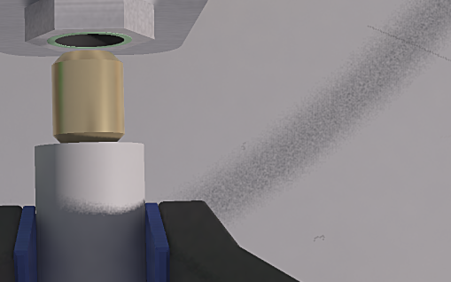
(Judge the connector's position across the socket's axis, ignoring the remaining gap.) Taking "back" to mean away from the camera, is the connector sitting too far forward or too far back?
too far forward

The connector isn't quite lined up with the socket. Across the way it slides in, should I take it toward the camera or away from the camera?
away
